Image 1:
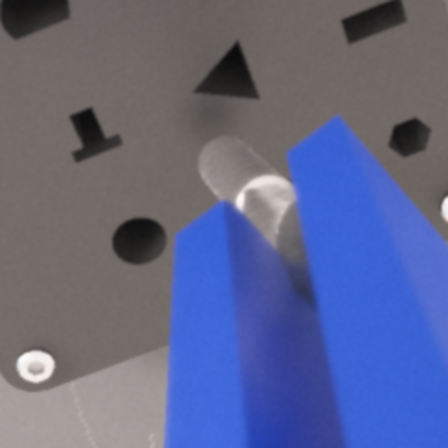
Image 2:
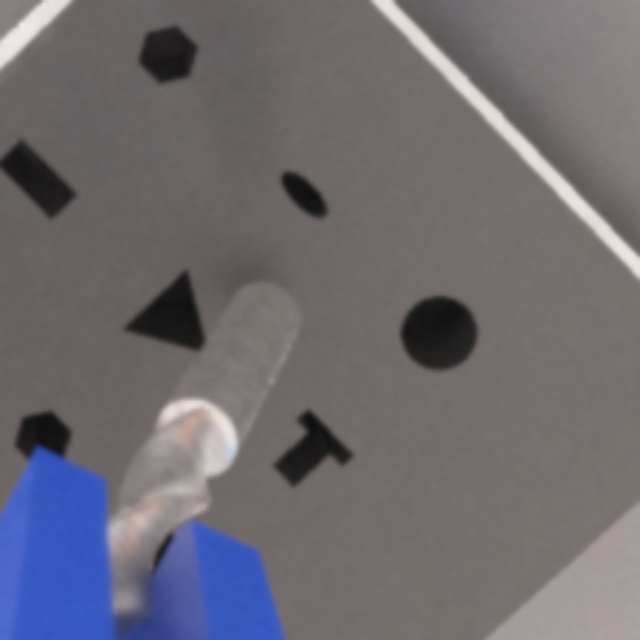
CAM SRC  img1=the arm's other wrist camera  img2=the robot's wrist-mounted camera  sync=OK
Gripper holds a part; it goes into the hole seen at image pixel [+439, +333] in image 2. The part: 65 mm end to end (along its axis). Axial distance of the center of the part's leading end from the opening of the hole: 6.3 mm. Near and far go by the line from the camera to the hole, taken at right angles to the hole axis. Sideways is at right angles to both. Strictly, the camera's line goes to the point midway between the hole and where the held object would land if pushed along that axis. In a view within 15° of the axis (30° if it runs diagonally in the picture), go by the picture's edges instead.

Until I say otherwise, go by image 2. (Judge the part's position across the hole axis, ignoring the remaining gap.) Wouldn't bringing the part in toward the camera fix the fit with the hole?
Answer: No
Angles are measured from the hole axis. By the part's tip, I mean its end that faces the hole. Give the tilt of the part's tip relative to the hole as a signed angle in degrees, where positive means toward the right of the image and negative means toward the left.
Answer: +18°
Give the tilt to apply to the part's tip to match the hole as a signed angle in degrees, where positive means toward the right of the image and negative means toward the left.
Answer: -18°
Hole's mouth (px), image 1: [139, 241]
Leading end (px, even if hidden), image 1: [224, 162]
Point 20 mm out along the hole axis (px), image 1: [155, 322]
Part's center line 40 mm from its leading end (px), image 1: [290, 230]
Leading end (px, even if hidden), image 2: [266, 313]
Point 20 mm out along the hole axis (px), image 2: [476, 395]
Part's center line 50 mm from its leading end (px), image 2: [127, 560]
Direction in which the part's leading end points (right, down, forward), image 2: [0.31, -0.21, 0.93]
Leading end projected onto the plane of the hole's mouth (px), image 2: [261, 296]
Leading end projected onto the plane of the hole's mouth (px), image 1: [217, 140]
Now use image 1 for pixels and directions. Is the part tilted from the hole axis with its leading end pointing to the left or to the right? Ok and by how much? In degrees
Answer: Left, 4°
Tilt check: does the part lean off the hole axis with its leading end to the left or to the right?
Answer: Left
